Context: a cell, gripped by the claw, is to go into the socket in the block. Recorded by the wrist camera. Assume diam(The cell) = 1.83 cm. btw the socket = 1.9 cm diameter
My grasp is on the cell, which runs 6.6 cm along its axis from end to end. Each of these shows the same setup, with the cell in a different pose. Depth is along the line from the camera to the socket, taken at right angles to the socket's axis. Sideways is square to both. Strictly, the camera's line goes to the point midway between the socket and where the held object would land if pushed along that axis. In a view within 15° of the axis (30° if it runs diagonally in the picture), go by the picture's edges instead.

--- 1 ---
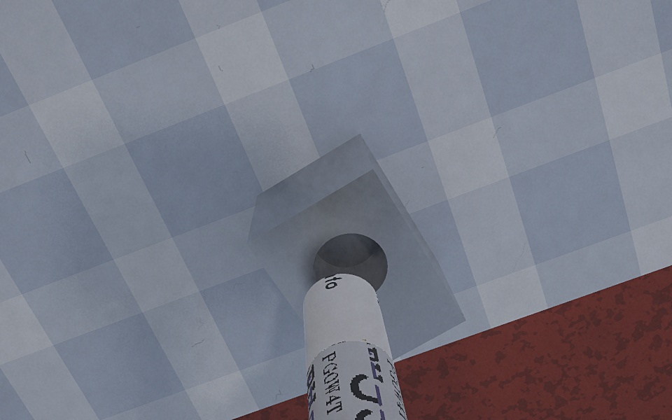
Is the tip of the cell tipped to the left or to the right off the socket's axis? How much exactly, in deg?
1° left
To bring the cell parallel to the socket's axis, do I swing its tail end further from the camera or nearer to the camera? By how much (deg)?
6° nearer
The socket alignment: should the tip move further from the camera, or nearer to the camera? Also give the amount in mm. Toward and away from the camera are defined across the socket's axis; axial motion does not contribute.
4.7 mm nearer
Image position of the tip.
[340, 305]
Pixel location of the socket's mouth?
[350, 268]
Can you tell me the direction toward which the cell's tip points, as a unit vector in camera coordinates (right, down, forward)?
[-0.08, -0.43, 0.90]

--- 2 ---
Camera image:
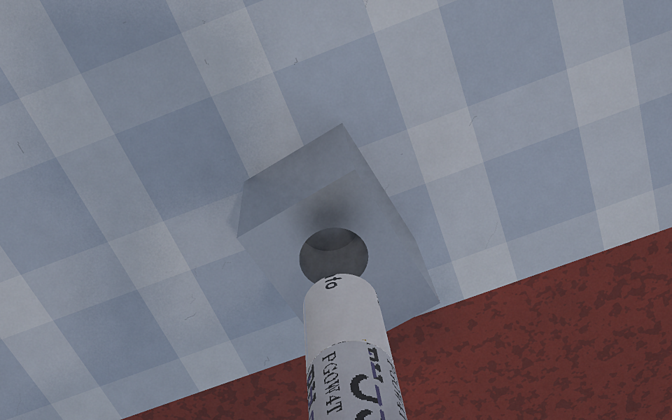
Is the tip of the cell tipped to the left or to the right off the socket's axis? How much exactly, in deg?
0°
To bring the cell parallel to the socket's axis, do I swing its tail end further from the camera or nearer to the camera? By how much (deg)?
0°
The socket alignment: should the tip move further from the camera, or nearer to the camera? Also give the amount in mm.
0.0 mm
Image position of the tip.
[340, 305]
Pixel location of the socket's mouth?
[333, 258]
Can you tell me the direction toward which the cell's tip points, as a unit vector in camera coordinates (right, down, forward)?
[-0.08, -0.43, 0.90]

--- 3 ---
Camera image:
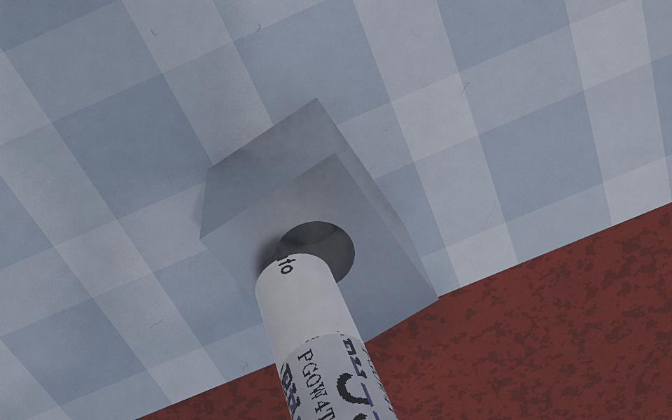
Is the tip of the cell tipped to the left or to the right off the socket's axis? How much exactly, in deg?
9° left
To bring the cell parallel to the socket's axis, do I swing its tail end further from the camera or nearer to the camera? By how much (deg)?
8° nearer
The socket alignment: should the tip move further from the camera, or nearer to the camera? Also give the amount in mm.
4.3 mm nearer
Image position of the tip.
[293, 283]
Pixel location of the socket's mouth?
[314, 256]
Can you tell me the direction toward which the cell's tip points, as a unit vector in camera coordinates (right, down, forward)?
[-0.29, -0.55, 0.78]

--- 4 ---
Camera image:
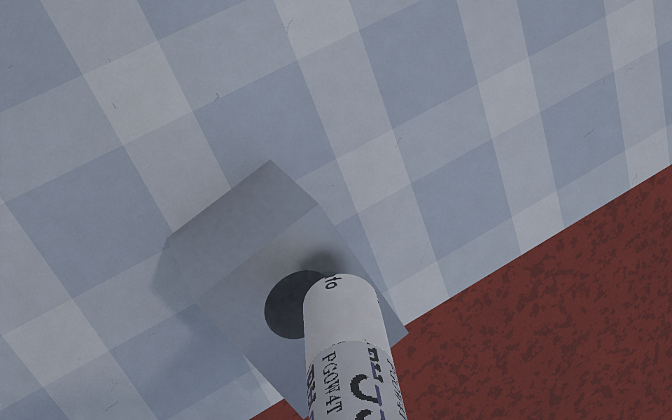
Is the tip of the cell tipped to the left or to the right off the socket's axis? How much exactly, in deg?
18° right
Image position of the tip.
[340, 305]
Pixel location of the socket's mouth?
[301, 305]
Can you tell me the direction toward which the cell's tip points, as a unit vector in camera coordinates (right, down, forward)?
[-0.08, -0.43, 0.90]

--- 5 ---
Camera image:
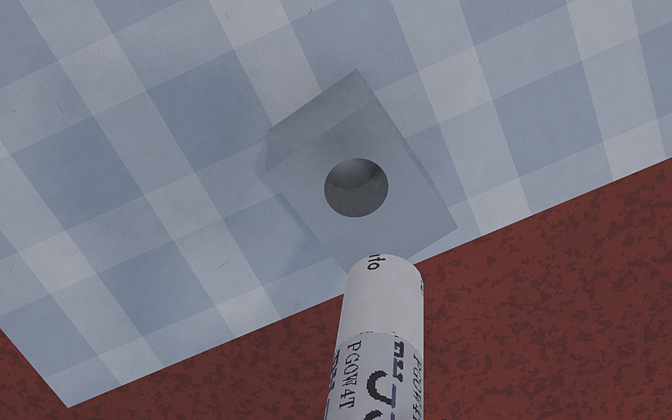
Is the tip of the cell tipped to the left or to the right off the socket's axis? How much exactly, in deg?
12° right
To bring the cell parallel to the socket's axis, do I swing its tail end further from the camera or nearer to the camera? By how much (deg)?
4° nearer
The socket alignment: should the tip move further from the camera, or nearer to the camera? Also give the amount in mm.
6.2 mm nearer
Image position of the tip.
[384, 284]
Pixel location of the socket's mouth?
[356, 188]
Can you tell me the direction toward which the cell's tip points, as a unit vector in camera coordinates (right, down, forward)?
[0.11, -0.53, 0.84]

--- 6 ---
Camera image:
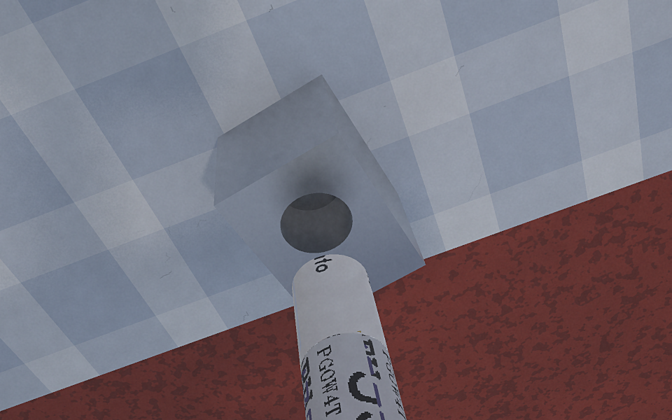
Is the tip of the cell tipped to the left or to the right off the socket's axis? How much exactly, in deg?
0°
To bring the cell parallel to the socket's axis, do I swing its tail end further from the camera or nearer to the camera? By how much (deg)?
0°
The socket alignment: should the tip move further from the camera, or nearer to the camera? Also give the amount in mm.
3.1 mm nearer
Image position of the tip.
[330, 284]
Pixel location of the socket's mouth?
[316, 223]
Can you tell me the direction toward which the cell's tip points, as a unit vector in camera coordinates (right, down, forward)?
[-0.13, -0.54, 0.83]

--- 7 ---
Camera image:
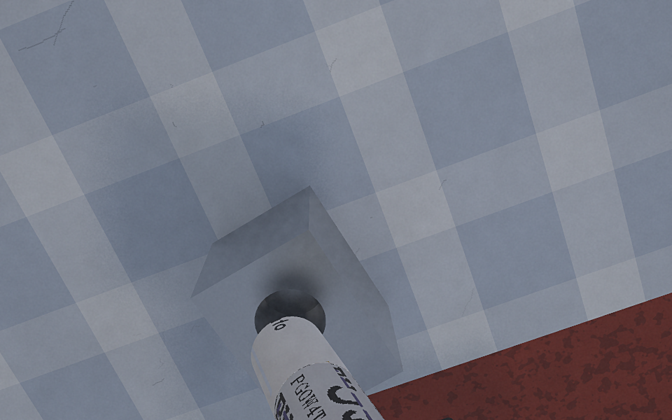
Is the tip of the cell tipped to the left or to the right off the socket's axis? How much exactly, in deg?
15° left
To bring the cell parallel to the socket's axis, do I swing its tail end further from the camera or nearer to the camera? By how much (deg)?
8° further
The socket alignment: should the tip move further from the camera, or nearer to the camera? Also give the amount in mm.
0.0 mm
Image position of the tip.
[287, 351]
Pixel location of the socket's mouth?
[290, 321]
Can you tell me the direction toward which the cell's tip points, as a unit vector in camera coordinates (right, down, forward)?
[-0.31, -0.21, 0.93]

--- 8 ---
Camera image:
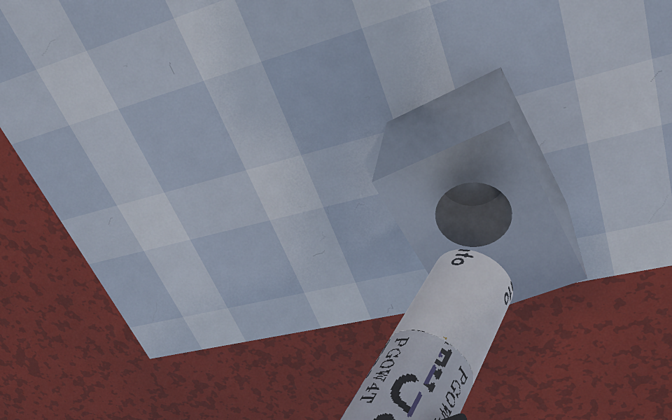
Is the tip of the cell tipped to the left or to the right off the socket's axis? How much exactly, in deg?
20° right
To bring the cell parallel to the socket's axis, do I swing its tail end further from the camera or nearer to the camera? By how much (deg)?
5° nearer
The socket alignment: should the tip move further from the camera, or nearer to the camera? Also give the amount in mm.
3.2 mm nearer
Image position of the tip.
[473, 280]
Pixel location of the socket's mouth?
[473, 215]
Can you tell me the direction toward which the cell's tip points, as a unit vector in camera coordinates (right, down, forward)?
[0.48, -0.56, 0.68]
